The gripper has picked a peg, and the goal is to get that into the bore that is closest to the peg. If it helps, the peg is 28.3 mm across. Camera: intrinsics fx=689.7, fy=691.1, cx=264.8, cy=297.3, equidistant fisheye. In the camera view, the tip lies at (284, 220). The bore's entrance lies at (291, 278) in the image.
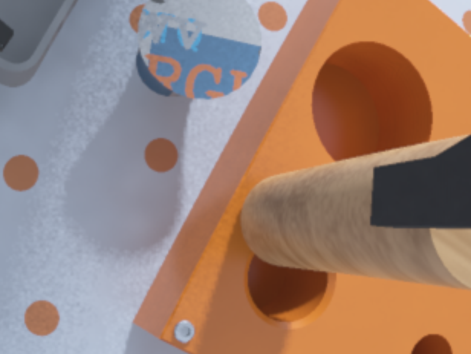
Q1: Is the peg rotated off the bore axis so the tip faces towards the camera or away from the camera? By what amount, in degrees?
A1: Away, 4°
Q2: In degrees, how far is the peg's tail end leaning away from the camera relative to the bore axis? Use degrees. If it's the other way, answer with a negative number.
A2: -4
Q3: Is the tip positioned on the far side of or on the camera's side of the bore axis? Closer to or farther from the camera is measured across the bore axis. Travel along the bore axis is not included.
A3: Camera's side
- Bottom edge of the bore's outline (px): (288, 323)
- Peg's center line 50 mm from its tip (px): (358, 216)
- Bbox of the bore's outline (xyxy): [250, 233, 330, 322]
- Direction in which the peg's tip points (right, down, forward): [-0.33, -0.09, 0.94]
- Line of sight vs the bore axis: 25°
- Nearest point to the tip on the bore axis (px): (296, 279)
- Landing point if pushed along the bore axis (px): (279, 220)
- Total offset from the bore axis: 18.9 mm
